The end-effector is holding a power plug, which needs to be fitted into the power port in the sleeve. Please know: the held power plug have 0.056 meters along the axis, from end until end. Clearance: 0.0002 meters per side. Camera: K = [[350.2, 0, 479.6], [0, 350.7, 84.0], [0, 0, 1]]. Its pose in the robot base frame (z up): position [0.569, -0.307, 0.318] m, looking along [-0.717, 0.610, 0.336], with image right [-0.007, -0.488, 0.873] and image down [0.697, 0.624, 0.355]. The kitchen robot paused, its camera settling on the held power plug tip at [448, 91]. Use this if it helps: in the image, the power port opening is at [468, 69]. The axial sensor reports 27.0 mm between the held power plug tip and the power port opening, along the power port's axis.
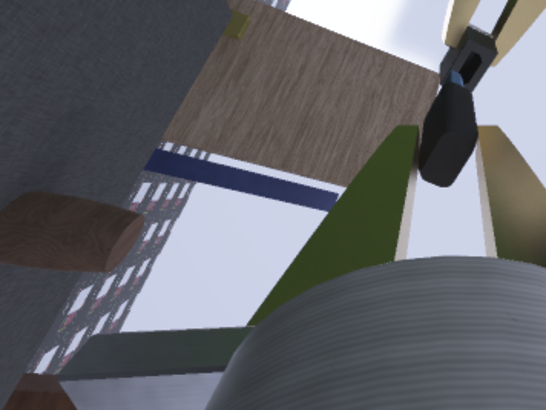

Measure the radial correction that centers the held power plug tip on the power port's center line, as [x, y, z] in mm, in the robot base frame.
[-0.3, -1.8, 12.0]

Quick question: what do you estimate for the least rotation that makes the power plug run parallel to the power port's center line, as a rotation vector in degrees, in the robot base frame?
[-1, -6, 8]

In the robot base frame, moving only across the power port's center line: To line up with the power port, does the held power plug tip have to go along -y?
yes

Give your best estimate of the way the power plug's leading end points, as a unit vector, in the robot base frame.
[-0.93, 0.36, 0.11]

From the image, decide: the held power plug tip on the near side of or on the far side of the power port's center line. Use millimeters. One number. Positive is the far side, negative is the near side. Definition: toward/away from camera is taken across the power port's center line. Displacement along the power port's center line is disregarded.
-4.7

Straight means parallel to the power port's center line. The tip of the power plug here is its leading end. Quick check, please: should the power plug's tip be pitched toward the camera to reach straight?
Yes

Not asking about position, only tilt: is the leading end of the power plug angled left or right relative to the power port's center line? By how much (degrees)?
right, 1°

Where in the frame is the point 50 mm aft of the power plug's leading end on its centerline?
[447, 151]

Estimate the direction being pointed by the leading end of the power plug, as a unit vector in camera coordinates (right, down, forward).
[-0.08, -0.38, 0.92]

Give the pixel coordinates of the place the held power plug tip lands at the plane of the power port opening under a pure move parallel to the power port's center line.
[447, 64]

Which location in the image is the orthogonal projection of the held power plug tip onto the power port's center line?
[472, 97]

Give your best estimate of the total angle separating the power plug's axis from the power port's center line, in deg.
10°
